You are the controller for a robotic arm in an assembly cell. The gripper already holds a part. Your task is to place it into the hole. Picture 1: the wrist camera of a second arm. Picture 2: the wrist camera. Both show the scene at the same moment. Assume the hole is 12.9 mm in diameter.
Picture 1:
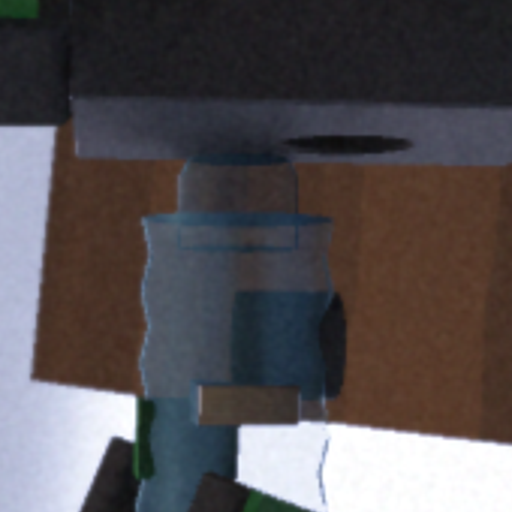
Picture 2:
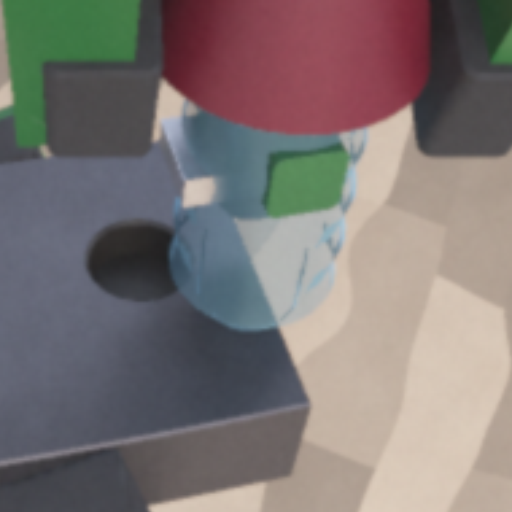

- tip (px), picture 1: (239, 159)
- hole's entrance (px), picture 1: (343, 145)
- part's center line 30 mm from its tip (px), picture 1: (234, 449)
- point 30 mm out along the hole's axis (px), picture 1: (340, 459)
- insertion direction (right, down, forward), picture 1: [0.03, -0.99, 0.15]
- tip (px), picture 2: (246, 296)
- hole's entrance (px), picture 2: (139, 258)
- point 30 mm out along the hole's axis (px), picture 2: (150, 72)
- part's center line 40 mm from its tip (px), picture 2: (287, 34)
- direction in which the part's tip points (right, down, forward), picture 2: [0.05, 0.72, 0.69]
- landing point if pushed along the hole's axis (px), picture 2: (246, 297)
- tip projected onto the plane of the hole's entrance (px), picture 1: (239, 158)
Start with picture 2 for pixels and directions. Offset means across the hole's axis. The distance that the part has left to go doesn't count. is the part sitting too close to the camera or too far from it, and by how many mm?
too close to the camera, 4.3 mm
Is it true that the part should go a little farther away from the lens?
Yes
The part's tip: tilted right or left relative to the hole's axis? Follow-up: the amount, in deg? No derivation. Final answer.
0 degrees
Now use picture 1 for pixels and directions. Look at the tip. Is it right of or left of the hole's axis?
left
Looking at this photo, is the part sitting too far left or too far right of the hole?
It's sitting too far left.
